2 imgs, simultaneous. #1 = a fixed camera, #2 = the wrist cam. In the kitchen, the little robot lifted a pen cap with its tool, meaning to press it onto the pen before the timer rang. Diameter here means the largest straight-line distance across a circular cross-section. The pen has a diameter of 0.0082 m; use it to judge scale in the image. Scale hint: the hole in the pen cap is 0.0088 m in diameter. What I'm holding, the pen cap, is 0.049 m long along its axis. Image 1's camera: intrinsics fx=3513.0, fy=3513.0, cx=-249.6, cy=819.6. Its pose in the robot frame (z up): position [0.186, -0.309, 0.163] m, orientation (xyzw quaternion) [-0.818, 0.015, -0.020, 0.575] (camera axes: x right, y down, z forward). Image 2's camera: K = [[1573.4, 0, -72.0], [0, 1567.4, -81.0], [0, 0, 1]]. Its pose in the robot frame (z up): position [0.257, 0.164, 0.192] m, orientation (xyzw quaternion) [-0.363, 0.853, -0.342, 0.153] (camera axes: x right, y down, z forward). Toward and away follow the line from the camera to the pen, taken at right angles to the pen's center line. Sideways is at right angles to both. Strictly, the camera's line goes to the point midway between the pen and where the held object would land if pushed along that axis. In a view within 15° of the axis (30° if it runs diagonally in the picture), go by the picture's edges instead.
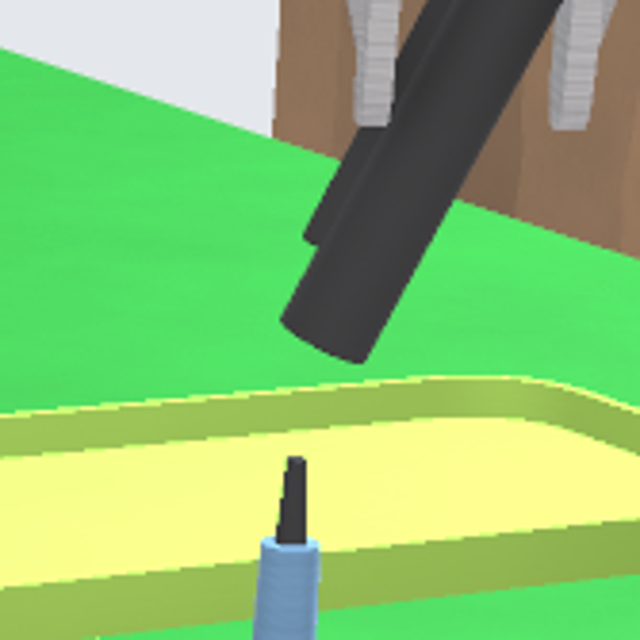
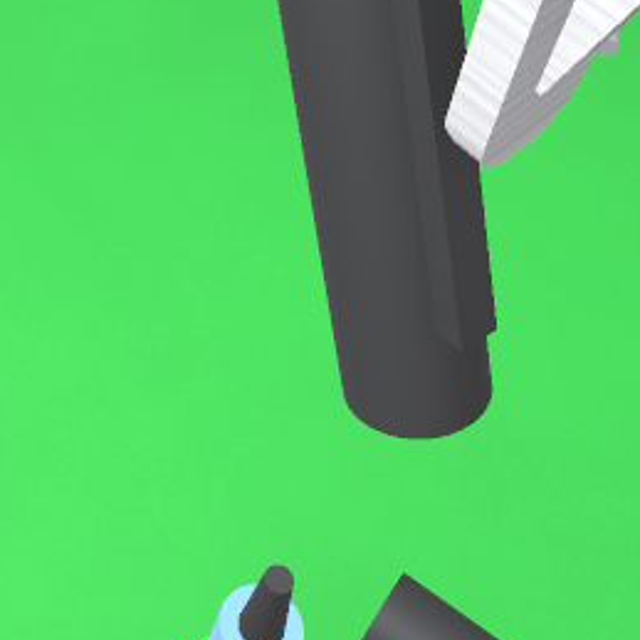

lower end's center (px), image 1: x=321, y=342
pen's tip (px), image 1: x=296, y=458
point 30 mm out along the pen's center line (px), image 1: x=313, y=214
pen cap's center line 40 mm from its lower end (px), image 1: x=489, y=31
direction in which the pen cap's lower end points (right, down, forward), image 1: [-0.42, 0.83, 0.36]
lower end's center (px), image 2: x=416, y=388
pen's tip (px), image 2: x=279, y=579
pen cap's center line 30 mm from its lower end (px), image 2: x=372, y=70
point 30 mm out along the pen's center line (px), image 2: x=343, y=409
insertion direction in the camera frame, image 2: [0.01, 0.70, 0.72]
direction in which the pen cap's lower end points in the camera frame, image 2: [0.23, 0.88, 0.41]
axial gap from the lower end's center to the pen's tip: 17.2 mm
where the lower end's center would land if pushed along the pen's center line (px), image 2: x=375, y=483
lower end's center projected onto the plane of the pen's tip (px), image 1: x=311, y=483

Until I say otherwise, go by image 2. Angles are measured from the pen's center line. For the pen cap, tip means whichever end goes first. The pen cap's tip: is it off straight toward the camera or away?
Toward, by 11°.

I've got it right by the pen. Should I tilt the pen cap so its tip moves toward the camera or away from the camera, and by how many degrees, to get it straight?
Tip away from the camera, 11°

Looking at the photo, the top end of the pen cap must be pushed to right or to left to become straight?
right

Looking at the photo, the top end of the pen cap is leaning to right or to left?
left

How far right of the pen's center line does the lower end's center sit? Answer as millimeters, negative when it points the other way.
4.2

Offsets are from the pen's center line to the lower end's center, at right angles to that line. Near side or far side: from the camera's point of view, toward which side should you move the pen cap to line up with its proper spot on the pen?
Near side

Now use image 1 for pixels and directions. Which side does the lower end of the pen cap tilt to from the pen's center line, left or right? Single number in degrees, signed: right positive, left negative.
-24

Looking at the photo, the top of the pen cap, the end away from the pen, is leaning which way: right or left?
right

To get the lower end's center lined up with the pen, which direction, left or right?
left

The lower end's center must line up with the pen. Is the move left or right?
left
